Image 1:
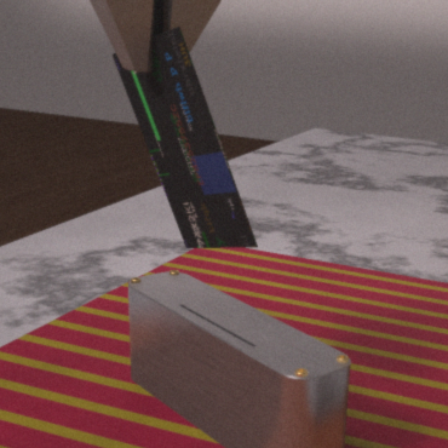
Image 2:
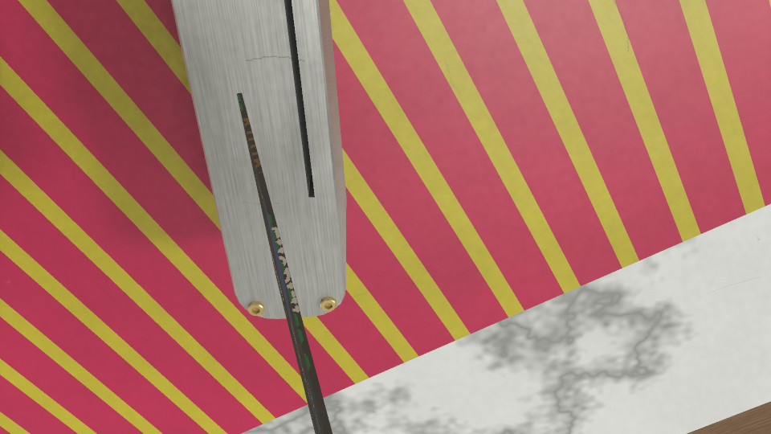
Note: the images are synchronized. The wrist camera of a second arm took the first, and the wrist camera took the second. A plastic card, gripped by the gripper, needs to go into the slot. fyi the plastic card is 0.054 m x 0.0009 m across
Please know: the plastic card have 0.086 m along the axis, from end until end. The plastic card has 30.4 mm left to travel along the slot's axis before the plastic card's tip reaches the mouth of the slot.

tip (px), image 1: (220, 247)
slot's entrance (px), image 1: (215, 324)
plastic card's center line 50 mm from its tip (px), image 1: (177, 131)
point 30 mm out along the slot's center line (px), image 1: (216, 256)
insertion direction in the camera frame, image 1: [-0.06, 0.93, 0.35]
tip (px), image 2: (260, 196)
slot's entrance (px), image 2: (299, 100)
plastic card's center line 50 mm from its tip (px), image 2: (317, 416)
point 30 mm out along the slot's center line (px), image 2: (291, 161)
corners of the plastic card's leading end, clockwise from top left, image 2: (237, 99), (242, 98), (278, 269), (274, 270)
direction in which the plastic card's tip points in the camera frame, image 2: [-0.30, -0.72, 0.62]
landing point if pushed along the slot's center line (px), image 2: (274, 129)
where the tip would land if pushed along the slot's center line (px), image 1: (219, 315)
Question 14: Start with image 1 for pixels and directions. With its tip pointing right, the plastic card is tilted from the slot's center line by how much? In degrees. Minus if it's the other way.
20
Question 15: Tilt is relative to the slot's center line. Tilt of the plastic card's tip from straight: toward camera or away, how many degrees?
Toward, 5°
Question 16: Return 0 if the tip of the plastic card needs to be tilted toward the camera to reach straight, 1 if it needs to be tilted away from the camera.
1
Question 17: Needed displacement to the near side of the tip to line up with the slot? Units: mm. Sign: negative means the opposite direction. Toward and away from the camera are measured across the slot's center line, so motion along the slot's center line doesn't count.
10.1
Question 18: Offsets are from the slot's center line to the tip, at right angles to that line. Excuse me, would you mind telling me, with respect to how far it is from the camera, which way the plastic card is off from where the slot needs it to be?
Too far from the camera
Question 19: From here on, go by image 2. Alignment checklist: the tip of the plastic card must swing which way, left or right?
right
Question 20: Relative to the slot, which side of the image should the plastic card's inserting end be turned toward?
Right
